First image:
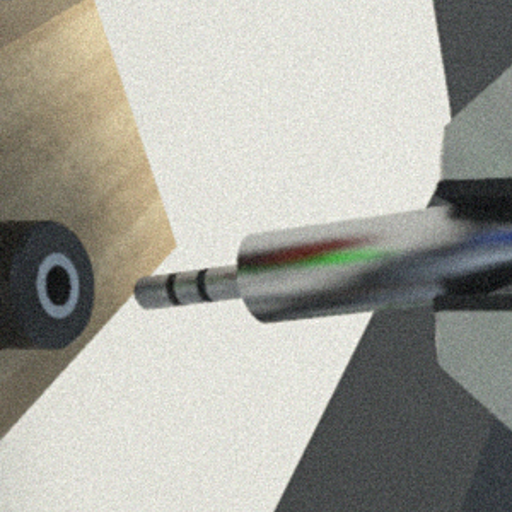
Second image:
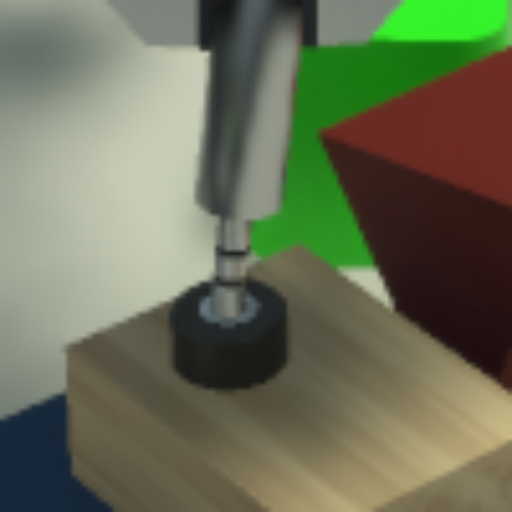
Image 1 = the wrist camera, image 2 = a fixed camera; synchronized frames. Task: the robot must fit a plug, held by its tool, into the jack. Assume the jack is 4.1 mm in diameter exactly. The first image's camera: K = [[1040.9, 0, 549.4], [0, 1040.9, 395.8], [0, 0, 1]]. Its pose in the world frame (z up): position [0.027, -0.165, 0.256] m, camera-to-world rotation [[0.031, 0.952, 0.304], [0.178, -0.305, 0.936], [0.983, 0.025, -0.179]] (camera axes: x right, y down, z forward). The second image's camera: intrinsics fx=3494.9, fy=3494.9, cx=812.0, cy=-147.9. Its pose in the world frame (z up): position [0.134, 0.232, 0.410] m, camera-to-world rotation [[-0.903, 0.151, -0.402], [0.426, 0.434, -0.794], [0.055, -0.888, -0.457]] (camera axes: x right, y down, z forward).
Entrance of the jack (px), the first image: [58, 285]
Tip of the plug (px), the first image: [140, 294]
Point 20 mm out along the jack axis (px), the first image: [247, 286]
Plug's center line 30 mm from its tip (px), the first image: [408, 259]
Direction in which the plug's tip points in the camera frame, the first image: [-0.96, 0.09, 0.25]
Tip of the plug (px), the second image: [226, 314]
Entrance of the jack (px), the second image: [228, 308]
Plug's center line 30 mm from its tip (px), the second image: [253, 62]
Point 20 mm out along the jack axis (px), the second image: [224, 151]
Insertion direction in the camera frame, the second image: [-0.06, 0.89, 0.46]
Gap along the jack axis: 4 mm
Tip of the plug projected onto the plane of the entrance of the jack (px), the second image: [226, 347]
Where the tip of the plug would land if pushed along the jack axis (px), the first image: [103, 293]

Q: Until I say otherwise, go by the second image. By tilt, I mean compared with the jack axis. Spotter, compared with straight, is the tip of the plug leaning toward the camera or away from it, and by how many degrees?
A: Toward the camera, 4°

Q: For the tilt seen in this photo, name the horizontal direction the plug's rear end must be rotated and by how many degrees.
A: Left, 7°

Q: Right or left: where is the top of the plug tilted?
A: right

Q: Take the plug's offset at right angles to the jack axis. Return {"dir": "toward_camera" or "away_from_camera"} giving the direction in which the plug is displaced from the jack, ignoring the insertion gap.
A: {"dir": "toward_camera"}

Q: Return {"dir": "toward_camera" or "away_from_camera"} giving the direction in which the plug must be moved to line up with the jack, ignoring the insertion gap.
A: {"dir": "away_from_camera"}

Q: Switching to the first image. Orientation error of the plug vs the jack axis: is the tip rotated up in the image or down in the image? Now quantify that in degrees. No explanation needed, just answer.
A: Down, 7 degrees
